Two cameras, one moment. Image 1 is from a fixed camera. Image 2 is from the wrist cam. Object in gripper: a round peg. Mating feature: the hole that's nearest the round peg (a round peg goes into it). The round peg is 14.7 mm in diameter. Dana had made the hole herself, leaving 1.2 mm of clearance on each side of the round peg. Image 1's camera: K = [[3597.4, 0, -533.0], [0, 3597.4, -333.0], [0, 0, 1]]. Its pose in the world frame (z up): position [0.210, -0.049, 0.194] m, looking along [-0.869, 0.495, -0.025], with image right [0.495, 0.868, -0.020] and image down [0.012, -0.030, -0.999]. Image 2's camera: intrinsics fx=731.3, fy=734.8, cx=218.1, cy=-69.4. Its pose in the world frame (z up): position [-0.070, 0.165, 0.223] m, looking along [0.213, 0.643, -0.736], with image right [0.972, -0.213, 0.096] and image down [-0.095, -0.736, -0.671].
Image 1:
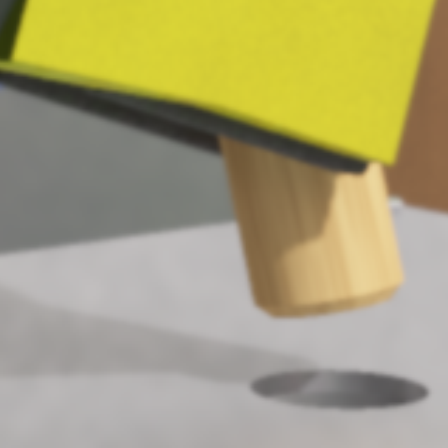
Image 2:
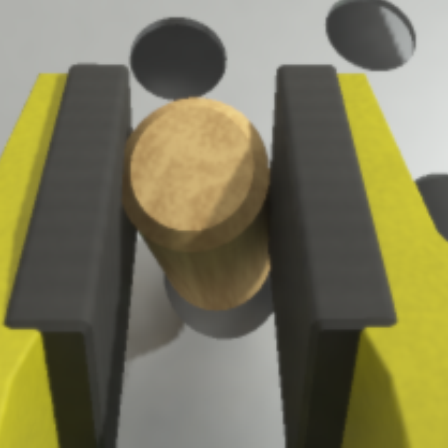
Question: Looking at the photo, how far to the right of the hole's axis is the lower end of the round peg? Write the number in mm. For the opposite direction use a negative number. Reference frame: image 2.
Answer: -2
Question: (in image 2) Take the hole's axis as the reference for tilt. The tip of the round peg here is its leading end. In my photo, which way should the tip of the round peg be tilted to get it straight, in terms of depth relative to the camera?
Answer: Toward the camera
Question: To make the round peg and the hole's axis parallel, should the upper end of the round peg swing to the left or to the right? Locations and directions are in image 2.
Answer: right
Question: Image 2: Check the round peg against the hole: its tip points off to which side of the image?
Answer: Right
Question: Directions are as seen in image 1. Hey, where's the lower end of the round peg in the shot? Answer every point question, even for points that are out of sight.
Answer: (331, 306)
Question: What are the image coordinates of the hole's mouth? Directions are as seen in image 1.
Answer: (339, 389)
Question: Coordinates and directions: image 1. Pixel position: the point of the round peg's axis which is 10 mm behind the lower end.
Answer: (310, 205)
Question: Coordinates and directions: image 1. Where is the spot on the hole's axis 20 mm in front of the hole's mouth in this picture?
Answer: (336, 184)
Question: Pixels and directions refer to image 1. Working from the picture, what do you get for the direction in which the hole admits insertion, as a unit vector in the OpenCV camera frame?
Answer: [0.02, 1.00, 0.03]
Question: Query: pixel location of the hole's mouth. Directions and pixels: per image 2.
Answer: (223, 272)
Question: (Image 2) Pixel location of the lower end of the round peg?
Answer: (217, 252)
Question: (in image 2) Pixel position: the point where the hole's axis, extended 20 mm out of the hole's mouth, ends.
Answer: (239, 219)
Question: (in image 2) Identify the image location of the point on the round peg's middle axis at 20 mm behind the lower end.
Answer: (206, 213)
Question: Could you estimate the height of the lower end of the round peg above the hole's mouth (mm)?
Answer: 8
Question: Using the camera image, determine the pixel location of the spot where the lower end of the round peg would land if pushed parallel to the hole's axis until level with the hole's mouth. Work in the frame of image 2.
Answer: (212, 271)
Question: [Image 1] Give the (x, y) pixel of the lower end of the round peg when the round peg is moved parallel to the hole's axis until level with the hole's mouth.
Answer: (332, 385)
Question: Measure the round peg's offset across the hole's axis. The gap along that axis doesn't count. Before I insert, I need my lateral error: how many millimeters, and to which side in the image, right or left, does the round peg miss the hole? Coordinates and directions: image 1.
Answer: 1 mm, left
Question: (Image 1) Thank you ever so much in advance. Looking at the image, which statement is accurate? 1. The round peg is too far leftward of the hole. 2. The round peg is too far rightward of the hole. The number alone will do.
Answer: 1
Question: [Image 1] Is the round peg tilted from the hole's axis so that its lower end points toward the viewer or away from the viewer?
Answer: toward
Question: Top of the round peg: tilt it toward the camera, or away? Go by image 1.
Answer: Toward
